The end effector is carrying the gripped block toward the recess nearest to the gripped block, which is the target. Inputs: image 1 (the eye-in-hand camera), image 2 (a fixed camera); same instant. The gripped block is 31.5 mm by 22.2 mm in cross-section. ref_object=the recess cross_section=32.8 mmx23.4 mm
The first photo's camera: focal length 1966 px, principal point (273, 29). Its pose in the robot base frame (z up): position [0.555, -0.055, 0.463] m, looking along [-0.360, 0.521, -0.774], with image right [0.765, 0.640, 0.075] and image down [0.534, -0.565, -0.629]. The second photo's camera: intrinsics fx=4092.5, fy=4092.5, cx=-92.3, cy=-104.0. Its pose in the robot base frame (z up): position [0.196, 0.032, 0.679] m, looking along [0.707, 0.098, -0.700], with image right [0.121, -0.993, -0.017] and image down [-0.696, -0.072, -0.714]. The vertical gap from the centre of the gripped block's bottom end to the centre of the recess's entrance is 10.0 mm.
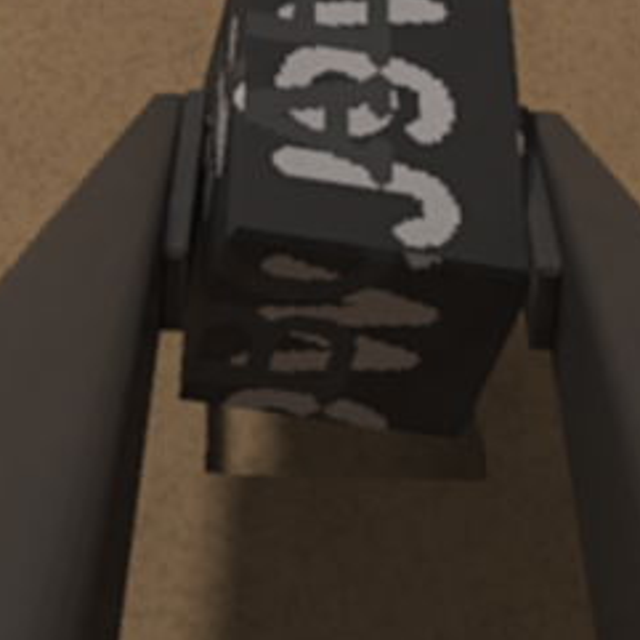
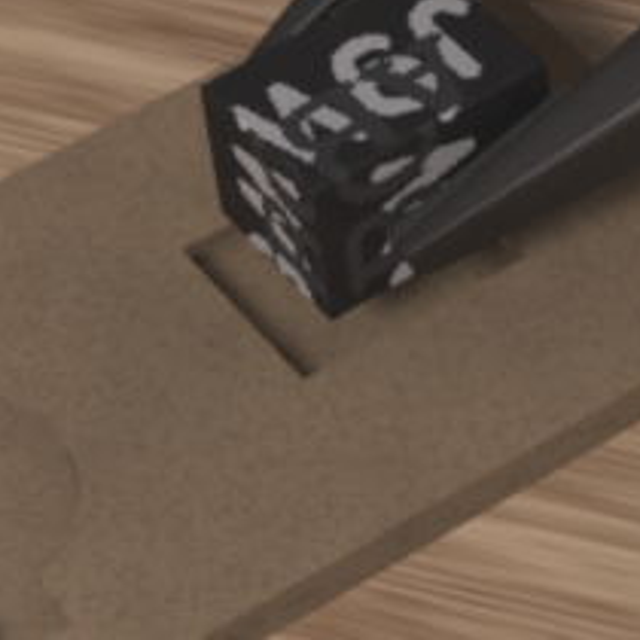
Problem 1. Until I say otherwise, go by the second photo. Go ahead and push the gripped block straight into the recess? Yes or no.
No. Tilt the gripped block's rear end 9 degrees right, pivoting on its bottom. Roll it 3 degrees counterclockwise, as seen from its rear end. Move the gripped block 3.4 mm left and 0.7 mm farther from the camera. Then push it straight in.

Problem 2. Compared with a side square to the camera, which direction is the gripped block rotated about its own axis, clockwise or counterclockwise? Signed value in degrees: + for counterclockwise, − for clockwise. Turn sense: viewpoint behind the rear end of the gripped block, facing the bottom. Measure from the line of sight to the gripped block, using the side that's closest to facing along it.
30
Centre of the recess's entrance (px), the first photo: (341, 305)
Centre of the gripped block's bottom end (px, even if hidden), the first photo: (319, 262)
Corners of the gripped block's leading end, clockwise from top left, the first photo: (204, 108), (436, 145), (449, 436), (184, 398)
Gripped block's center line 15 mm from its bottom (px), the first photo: (362, 144)
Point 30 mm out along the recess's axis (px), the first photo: (381, 98)
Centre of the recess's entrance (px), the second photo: (354, 252)
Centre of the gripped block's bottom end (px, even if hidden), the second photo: (389, 203)
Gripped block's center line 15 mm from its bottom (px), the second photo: (376, 111)
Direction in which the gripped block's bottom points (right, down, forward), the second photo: [0.17, 0.74, 0.65]
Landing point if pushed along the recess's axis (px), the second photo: (383, 260)
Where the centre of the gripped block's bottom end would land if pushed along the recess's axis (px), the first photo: (309, 324)
